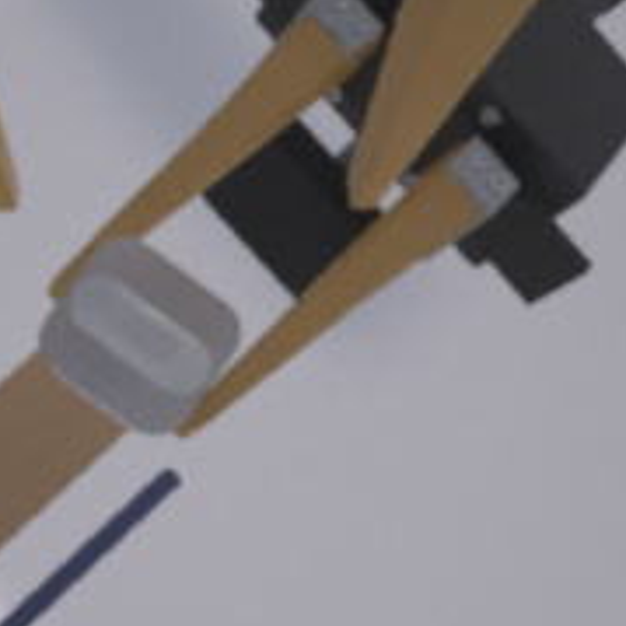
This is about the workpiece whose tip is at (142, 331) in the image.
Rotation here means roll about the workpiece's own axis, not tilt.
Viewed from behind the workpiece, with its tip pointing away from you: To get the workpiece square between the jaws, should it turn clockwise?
no
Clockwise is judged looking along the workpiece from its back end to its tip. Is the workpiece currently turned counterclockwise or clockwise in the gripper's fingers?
clockwise
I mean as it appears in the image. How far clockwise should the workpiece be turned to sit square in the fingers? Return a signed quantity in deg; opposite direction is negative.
11
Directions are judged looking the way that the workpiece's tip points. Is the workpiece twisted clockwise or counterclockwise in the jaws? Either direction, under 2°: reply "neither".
clockwise
